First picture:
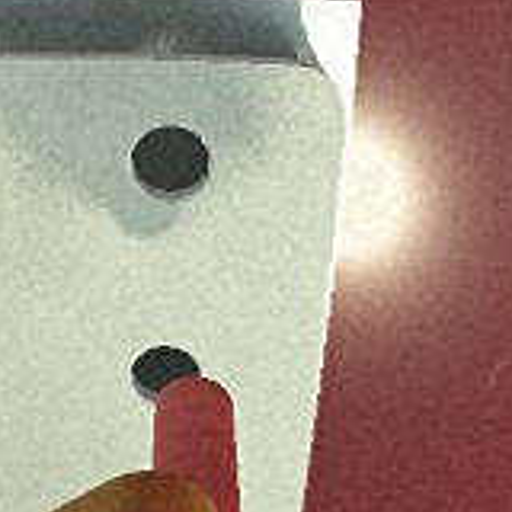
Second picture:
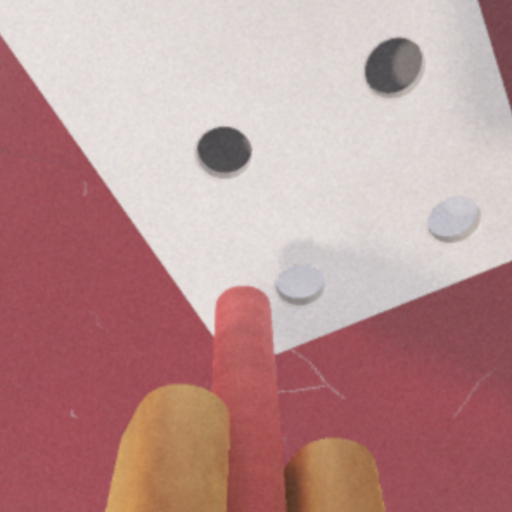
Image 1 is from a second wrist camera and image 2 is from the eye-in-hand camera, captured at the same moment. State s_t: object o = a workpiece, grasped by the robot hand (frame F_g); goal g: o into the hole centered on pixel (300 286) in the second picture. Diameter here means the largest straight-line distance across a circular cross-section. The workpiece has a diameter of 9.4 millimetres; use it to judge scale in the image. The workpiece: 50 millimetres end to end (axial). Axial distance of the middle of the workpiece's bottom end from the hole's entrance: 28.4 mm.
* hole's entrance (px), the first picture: [169, 164]
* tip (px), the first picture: [194, 409]
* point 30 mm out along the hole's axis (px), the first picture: [164, 268]
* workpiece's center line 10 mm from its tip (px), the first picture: [194, 461]
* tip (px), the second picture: [243, 307]
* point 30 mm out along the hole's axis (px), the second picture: [313, 383]
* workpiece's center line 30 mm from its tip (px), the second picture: [246, 451]
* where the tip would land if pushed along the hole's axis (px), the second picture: [243, 223]
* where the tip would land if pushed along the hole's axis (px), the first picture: [193, 292]

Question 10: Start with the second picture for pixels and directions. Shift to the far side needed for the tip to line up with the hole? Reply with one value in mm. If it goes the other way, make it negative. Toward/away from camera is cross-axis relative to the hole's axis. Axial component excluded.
16

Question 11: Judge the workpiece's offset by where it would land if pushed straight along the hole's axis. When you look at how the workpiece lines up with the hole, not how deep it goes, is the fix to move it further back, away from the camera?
Yes

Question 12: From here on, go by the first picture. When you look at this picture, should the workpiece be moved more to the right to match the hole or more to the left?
left

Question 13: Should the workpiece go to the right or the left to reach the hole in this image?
The left
